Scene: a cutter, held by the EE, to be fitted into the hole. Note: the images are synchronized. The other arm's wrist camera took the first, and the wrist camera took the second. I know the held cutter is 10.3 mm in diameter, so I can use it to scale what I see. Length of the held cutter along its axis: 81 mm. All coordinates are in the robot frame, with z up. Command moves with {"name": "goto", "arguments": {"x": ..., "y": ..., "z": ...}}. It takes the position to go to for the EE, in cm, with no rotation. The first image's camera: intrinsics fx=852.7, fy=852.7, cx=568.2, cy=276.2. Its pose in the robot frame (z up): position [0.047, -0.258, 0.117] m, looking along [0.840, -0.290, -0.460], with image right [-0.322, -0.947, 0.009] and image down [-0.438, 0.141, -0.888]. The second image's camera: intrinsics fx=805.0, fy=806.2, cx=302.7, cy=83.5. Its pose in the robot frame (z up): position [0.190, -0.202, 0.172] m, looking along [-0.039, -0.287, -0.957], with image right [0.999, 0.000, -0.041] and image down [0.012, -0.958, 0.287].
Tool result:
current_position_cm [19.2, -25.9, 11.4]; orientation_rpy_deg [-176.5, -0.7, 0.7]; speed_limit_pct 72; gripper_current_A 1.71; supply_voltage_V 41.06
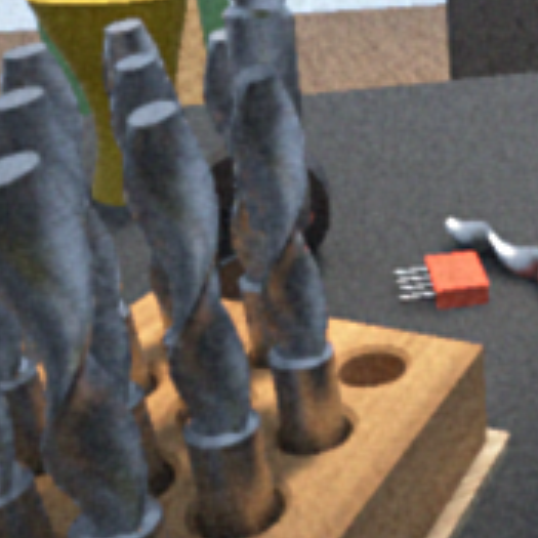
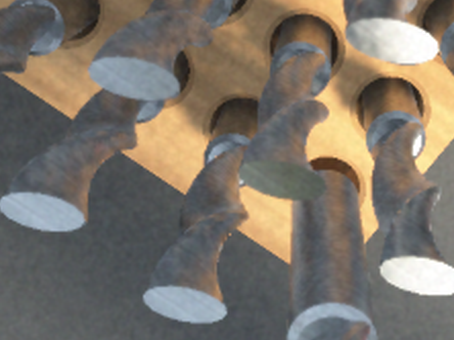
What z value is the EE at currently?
11.4

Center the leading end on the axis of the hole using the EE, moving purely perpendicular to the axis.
{"name": "goto", "arguments": {"x": 19.2, "y": -27.1, "z": 11.4}}

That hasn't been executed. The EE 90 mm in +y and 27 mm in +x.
{"name": "goto", "arguments": {"x": 21.9, "y": -16.9, "z": 11.4}}
